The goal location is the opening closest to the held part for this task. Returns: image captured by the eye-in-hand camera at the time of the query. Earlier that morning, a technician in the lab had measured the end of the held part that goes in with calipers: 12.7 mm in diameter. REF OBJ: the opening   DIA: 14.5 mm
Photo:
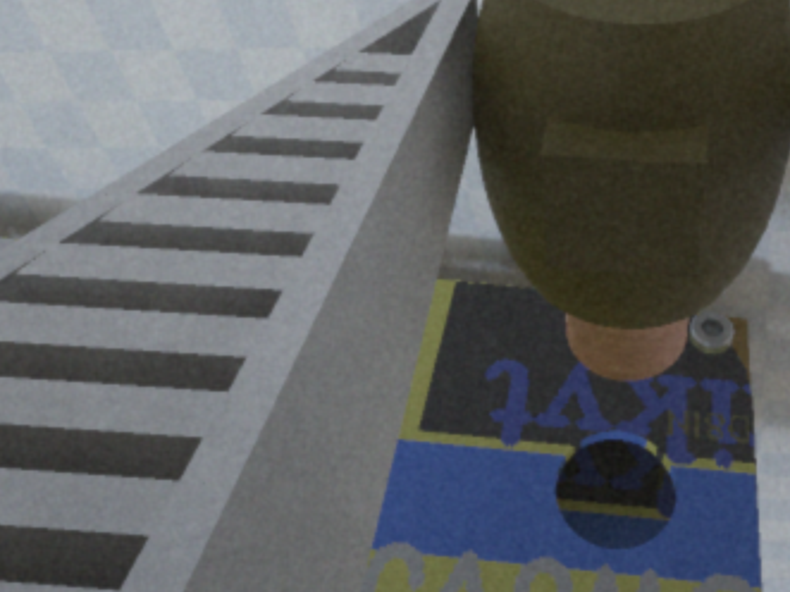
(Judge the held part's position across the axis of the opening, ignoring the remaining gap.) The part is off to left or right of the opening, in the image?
Left

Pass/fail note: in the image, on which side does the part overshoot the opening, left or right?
Left

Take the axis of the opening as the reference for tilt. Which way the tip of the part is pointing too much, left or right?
It points too much to the right.

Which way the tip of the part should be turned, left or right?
It should be turned to the left.

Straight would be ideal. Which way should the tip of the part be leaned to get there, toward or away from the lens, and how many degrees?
Away from the lens, 3°

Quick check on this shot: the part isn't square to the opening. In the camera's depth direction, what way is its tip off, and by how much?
Toward the camera, 3°

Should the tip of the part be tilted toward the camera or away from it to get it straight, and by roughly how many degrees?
Away from the camera, 3°

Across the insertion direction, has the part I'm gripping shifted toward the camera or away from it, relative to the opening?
It has shifted away from the camera.

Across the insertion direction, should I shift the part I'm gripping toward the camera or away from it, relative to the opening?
I should shift it toward the camera.

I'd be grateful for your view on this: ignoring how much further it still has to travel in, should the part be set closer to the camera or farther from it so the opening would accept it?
closer
